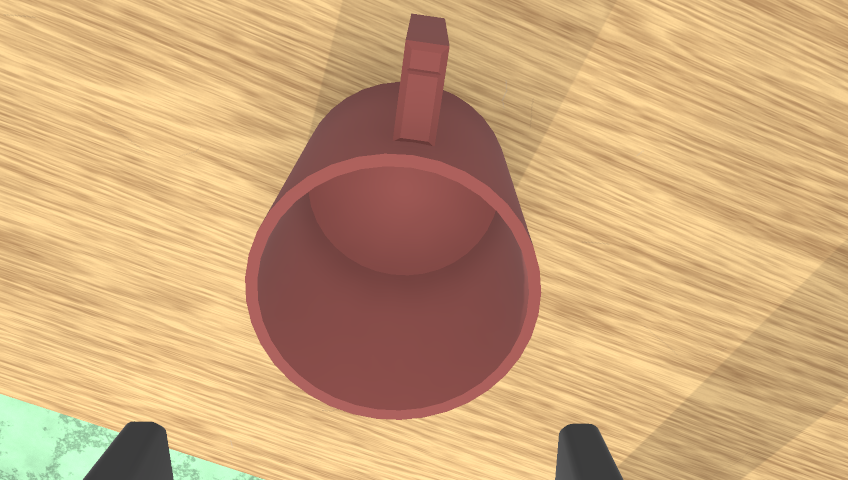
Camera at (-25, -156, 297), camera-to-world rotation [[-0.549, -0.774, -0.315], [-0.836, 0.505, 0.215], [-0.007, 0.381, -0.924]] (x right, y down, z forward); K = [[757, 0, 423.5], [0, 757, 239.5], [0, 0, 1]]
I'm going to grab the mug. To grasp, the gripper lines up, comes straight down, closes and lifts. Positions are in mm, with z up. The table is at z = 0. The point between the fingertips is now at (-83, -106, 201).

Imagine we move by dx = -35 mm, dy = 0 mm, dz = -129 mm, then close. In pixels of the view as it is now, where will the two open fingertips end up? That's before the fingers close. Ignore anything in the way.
(364, 274) and (548, 274)

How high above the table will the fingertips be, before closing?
72 mm

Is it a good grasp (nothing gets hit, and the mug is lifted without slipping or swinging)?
Yes.
